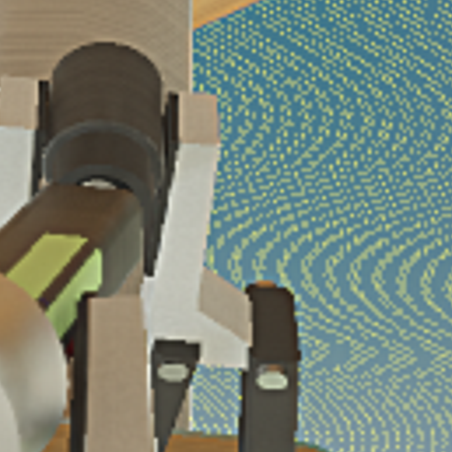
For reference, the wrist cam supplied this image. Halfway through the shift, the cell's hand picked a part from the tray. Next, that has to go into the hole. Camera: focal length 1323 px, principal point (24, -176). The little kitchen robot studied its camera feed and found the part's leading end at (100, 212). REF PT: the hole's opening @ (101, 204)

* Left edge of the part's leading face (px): (70, 208)
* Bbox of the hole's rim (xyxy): [64, 175, 138, 232]
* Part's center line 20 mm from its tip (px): (54, 266)
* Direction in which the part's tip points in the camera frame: [0.32, -0.02, 0.95]
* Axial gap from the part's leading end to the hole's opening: 0.2 cm
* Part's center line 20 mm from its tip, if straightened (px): (95, 338)
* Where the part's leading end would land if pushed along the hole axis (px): (100, 201)

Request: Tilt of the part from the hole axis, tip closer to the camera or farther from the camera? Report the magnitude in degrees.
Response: 25° farther

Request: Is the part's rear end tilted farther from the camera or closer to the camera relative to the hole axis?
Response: Closer

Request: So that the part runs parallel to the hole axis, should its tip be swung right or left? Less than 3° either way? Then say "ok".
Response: Left

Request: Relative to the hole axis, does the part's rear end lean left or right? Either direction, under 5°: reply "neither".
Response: Left
